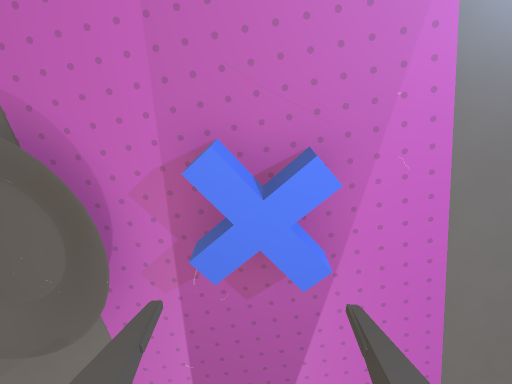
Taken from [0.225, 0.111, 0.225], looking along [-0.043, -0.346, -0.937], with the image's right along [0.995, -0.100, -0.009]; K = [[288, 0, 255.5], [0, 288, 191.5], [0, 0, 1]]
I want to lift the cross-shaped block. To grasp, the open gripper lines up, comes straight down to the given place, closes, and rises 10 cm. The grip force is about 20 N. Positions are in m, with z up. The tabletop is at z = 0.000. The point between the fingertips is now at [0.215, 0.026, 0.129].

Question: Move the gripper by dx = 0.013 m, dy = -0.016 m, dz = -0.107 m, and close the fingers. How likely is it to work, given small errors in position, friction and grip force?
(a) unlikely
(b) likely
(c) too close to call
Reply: c

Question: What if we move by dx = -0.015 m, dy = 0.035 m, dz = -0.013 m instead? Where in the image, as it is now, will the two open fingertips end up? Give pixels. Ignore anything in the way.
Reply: [120, 216] and [301, 220]
